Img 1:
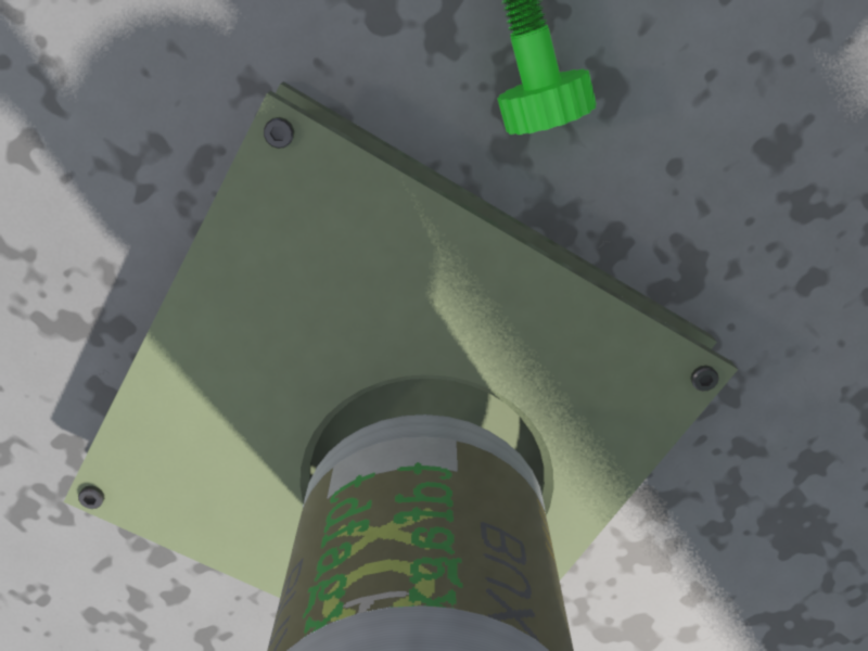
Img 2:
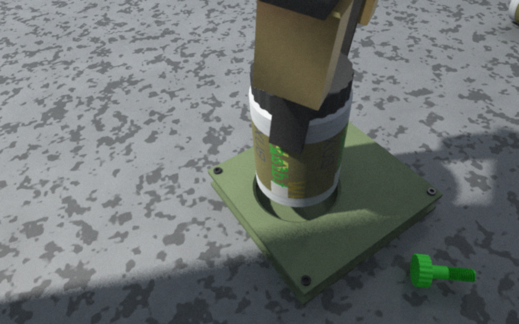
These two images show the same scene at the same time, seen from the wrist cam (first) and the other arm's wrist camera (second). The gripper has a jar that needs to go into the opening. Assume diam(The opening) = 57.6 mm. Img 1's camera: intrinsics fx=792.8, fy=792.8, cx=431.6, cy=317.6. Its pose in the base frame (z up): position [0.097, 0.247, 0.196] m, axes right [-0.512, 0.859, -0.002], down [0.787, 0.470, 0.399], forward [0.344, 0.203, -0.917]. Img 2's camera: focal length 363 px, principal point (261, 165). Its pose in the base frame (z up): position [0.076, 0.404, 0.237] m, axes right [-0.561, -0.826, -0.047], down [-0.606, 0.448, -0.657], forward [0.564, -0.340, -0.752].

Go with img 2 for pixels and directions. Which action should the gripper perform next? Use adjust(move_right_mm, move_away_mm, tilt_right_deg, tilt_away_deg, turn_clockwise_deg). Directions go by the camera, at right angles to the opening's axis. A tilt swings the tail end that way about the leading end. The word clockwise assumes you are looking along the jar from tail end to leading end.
adjust(0.1, -0.6, 0, 0, 0)
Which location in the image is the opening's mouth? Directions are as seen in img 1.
(426, 487)
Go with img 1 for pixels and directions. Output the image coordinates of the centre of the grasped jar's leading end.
(424, 513)
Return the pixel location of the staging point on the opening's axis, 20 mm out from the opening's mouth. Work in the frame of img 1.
(426, 541)
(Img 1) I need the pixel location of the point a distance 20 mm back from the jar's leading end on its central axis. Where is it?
(422, 573)
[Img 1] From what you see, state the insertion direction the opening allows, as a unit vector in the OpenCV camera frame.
[0.00, -0.40, 0.92]
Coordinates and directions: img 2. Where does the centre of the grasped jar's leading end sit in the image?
(296, 175)
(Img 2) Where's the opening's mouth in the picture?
(296, 185)
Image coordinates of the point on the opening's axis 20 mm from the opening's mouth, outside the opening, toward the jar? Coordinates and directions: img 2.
(297, 166)
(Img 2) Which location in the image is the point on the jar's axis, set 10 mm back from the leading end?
(297, 165)
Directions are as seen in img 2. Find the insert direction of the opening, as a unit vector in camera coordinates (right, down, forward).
[0.05, 0.66, 0.75]
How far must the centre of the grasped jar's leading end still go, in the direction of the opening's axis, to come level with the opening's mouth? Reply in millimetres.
9.8 mm
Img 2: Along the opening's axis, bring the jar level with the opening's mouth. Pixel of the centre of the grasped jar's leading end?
(296, 184)
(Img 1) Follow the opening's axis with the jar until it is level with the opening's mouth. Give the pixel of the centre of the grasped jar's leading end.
(424, 488)
